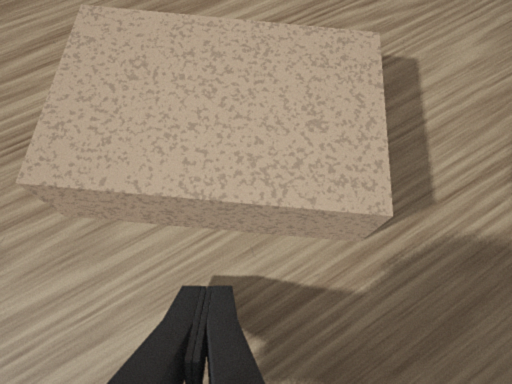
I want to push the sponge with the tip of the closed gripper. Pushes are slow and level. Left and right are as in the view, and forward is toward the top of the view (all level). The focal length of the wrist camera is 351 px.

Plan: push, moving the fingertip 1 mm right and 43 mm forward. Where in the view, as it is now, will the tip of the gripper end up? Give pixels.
(217, 173)

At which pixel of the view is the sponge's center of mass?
(221, 124)

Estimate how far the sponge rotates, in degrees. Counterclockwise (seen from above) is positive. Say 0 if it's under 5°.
0

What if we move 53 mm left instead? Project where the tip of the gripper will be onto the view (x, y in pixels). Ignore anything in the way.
(28, 301)

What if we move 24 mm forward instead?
(211, 224)
